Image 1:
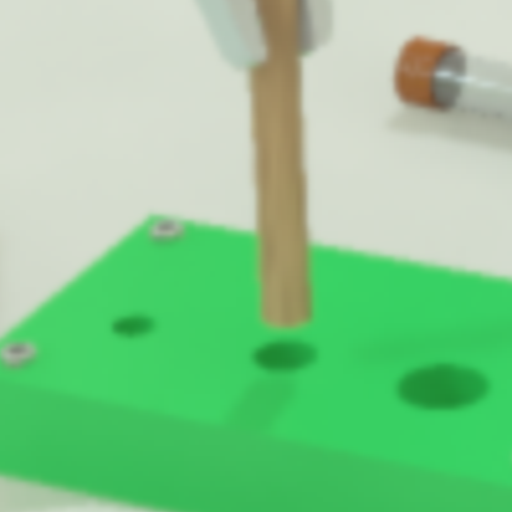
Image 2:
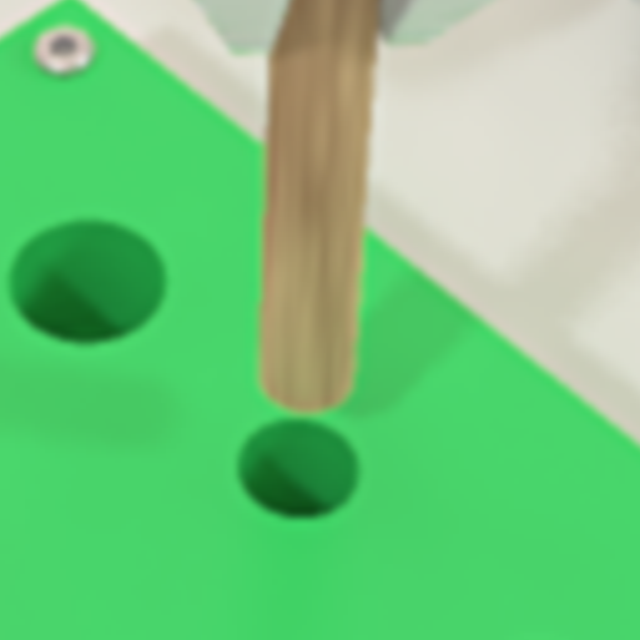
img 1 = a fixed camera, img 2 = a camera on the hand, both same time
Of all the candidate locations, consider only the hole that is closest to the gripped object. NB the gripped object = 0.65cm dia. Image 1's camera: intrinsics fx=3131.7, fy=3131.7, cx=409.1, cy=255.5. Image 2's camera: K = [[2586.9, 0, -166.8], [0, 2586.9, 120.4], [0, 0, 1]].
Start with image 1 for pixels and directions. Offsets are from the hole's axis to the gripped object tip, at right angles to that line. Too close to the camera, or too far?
Too close.
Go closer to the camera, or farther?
Farther.
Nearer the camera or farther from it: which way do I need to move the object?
Farther from it.
